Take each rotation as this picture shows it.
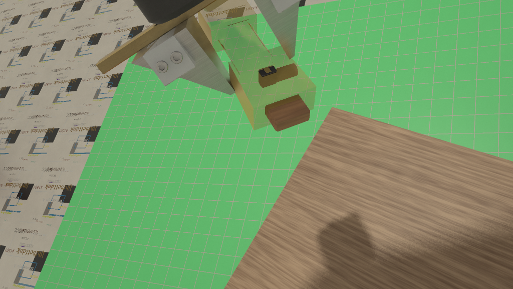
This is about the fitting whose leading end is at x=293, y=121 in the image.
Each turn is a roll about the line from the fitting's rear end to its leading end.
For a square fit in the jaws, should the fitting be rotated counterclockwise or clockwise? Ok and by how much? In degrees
Counterclockwise, 25.3 degrees
